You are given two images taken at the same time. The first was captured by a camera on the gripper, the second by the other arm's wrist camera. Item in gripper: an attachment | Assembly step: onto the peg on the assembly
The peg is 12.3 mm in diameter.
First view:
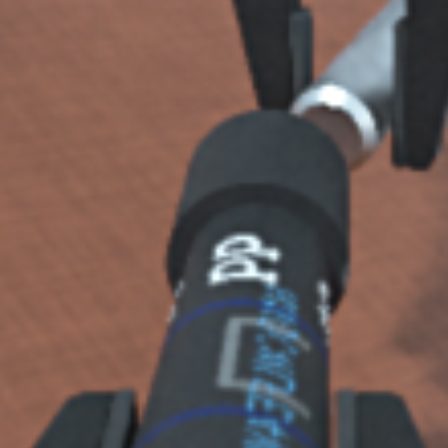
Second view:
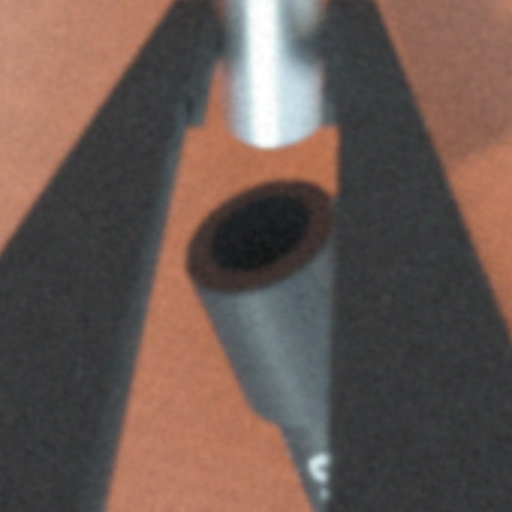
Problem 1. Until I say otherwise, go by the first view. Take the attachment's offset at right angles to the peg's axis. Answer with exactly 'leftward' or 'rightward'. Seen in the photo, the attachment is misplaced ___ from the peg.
leftward
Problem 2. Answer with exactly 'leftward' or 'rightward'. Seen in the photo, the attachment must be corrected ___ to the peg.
rightward
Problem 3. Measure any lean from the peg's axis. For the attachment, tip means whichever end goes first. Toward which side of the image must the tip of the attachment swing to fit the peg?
Right
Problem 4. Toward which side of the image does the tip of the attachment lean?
Left
